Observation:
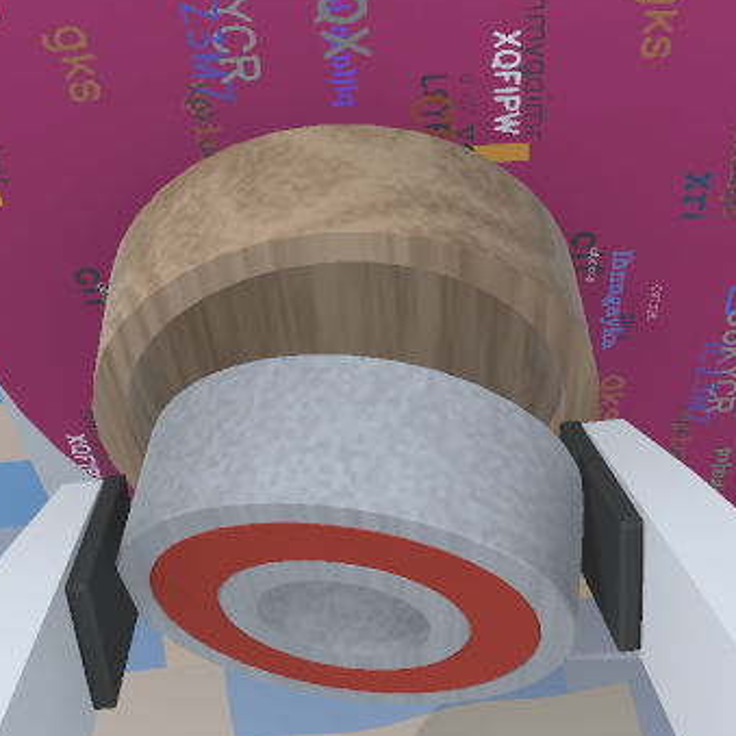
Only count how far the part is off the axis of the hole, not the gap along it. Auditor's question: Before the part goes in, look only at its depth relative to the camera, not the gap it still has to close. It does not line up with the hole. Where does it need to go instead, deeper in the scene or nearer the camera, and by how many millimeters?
Nearer the camera, 3.6 mm

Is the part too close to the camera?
No.

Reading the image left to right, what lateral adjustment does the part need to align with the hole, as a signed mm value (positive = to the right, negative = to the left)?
-1.7 mm

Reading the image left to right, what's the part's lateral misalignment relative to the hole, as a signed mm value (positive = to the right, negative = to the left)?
+1.7 mm

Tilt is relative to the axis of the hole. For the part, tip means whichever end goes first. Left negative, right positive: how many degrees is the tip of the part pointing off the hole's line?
9°

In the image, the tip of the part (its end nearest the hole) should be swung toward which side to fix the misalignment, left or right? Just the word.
left

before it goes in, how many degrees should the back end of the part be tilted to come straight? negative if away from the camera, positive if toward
+5°
